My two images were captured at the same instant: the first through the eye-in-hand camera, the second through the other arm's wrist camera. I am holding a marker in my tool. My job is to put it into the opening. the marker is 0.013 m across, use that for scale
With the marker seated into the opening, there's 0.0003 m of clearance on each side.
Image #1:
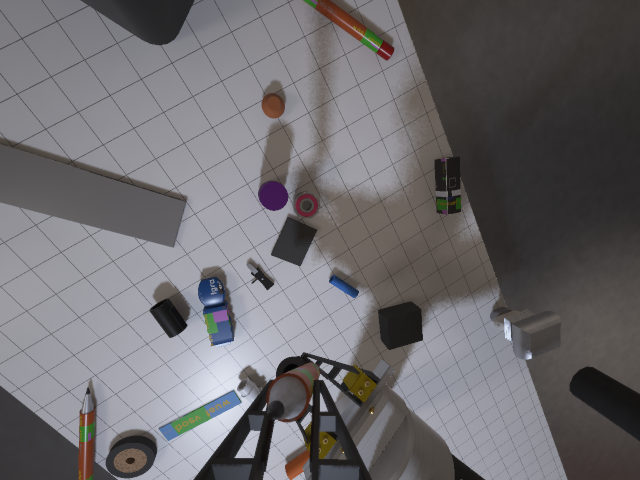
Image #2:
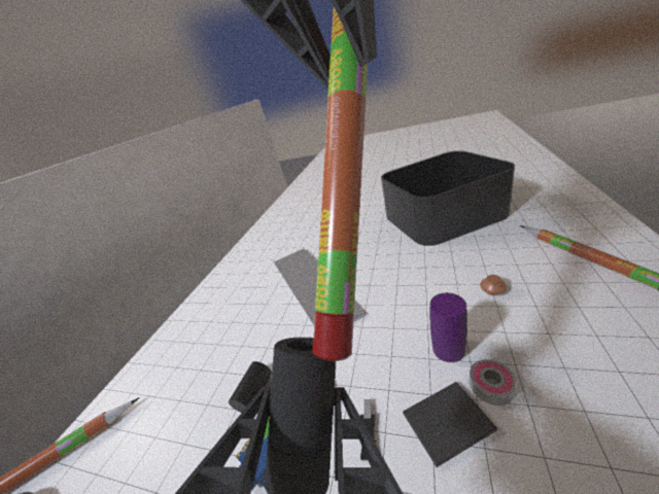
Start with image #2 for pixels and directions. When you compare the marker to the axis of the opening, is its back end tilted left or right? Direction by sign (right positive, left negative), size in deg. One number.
0.0

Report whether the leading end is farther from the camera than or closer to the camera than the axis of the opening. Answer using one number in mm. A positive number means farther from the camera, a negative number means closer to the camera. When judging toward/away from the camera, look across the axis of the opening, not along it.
-10

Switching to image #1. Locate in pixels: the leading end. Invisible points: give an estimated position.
(311, 372)

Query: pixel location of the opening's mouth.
(291, 374)

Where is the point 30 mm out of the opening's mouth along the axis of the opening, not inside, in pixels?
(285, 377)

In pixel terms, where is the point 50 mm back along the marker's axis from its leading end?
(305, 378)

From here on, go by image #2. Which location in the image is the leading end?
(332, 355)

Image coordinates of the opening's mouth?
(305, 345)

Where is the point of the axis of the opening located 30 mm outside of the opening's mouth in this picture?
(310, 263)

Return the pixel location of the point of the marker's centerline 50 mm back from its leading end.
(340, 205)

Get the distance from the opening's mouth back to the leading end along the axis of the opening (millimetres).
0 mm

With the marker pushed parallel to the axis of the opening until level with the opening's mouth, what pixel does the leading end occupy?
(332, 355)

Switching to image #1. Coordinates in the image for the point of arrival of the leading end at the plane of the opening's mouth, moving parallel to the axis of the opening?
(311, 372)
